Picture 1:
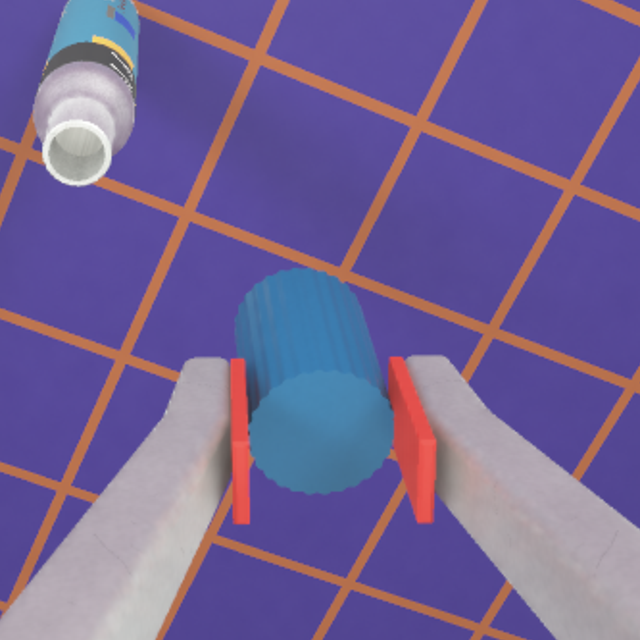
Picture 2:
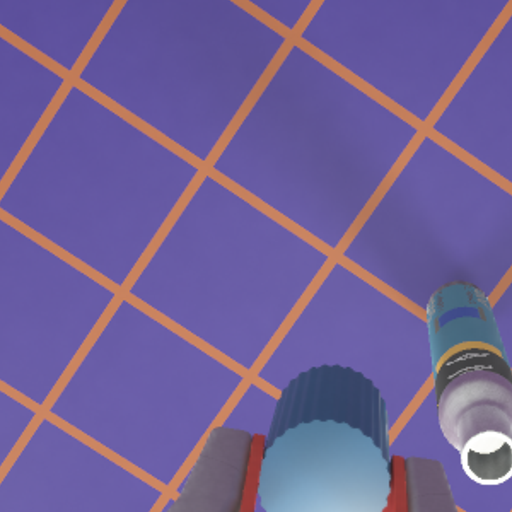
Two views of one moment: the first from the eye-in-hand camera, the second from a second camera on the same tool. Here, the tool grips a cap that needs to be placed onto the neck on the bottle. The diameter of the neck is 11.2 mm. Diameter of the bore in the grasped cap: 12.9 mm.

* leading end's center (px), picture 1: (298,325)
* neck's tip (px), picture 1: (76,154)
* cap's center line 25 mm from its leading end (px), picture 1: (320,426)
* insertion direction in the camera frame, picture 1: [-0.03, -0.37, 0.93]
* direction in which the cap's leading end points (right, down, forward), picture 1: [-0.03, -0.43, 0.90]
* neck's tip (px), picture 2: (490,458)
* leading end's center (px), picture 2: (331,419)
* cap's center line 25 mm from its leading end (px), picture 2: (324,479)
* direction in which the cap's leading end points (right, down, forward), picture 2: [0.00, -0.14, 0.99]
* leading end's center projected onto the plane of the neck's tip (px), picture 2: (340,353)
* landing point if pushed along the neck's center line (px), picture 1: (277,237)
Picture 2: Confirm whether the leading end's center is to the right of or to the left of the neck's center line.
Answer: left
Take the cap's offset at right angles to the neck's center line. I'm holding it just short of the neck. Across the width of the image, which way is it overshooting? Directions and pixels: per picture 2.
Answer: To the left.
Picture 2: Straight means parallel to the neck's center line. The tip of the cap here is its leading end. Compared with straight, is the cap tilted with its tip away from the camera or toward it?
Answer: It's tilted with its tip away from the camera.
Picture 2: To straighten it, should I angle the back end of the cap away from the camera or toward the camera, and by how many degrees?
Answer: Away from the camera, 3.3 degrees
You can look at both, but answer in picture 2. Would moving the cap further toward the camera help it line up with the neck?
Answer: No
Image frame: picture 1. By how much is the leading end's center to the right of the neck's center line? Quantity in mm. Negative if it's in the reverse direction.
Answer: 32.0
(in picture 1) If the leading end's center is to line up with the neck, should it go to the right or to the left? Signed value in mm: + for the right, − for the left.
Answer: -32.0
